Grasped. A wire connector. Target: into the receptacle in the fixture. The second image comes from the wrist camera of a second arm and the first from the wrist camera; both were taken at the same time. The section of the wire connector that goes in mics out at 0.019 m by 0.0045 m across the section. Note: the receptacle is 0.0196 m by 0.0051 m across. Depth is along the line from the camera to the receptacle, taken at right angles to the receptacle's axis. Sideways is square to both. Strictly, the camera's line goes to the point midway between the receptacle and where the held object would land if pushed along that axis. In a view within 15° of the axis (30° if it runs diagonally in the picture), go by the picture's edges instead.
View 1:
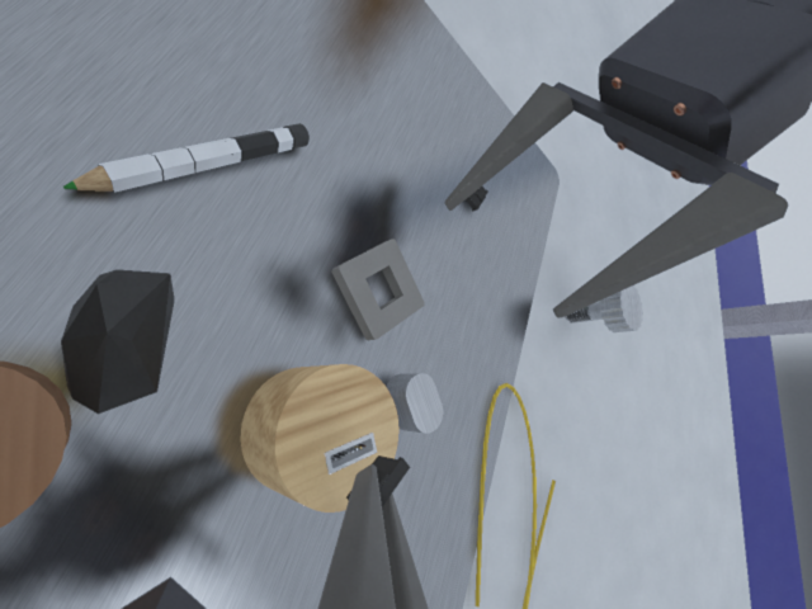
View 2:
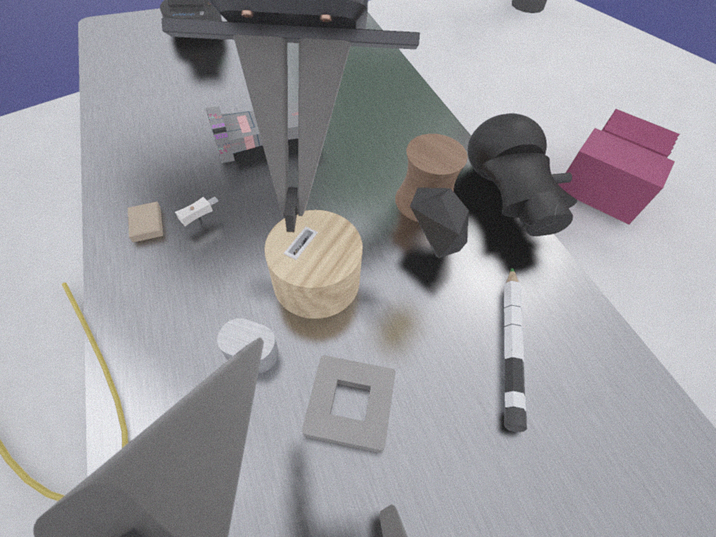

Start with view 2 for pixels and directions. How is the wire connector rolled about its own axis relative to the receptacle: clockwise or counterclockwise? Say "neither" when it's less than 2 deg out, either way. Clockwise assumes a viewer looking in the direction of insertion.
Counterclockwise

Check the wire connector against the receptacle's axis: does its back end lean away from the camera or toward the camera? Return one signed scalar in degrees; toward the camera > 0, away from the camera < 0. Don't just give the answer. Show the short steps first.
If it were straight, the wire connector would be seen about 41° from end-on
It's seen about 42° from end-on
Its back end leans 42 - 41 = 1° away from the camera, so its leading end points toward the camera
Answer: -1

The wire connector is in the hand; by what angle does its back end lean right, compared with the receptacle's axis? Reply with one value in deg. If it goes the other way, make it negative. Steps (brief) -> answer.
Leading end at x=292, y=219
10 mm back along its center line: x=291, y=207
If it were straight, that would be at x=290, y=207
The difference has a component of 0.6 px right
At about 1.89 px/mm, that's 0.6 / 1.89 = 0.3 mm
Its back end leans asin(0.3 / 10) = 2° that way, so its leading end points left
Answer: +2

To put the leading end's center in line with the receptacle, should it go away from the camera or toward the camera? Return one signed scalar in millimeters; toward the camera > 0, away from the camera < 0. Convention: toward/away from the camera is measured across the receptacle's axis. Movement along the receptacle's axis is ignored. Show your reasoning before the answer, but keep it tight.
View 2: leading end at x=292, y=219, receptacle at x=300, y=242
View 1: leading end at x=365, y=479, receptacle at x=352, y=452
Let g be the gap along the axis, d the offset away from view 2's camera, and s the offset to the right in view 2
s ≈ -3.1 mm
In view 2 it looks 12.9 mm out along the axis: 0.62 g + 0.79 d + 0.01 s = 12.9
In view 1 it looks 6.9 mm out along the axis: 0.55 g - 0.28 d - 0.79 s = 6.9
Solving: g = 11.7 mm, d = 7.2 mm
Answer: +7.2
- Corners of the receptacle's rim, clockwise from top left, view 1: x=330, y=455, x=371, y=437, x=373, y=450, x=332, y=469
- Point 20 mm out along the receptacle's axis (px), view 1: x=383, y=459
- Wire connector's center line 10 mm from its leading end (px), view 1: x=381, y=484
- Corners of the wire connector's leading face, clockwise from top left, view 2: x=290, y=206, x=298, y=207, x=294, y=232, x=286, y=232
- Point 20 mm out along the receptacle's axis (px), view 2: x=298, y=218
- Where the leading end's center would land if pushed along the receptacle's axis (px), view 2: x=294, y=232
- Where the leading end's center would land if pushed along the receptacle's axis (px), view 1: x=348, y=474
